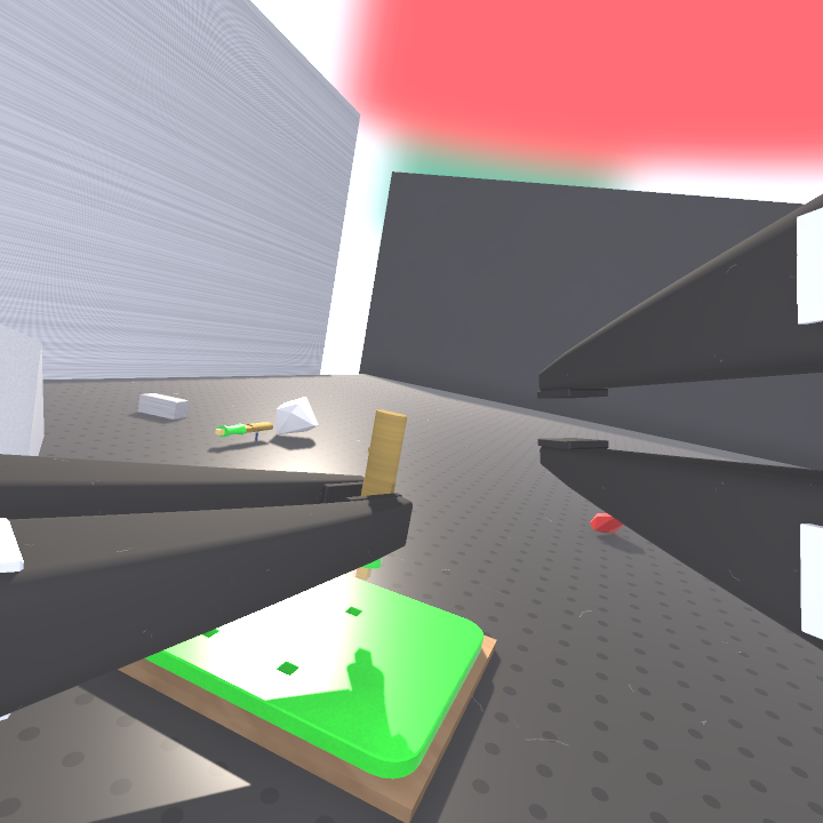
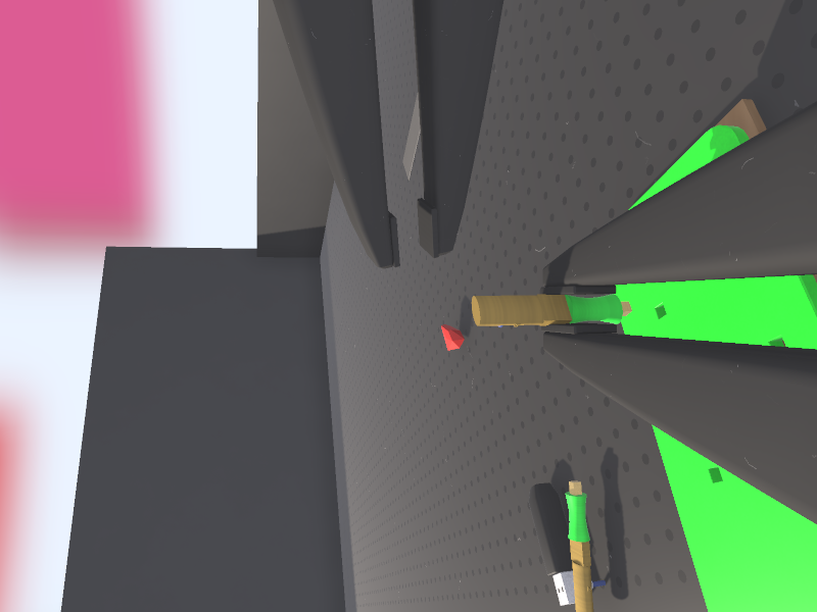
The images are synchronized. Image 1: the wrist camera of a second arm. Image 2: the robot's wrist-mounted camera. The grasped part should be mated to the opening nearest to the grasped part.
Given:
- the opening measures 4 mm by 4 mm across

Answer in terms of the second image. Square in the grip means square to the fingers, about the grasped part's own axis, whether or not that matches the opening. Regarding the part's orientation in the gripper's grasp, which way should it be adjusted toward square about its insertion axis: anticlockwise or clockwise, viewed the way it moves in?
Clockwise
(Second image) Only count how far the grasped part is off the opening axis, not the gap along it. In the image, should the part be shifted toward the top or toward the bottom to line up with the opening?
Toward the bottom
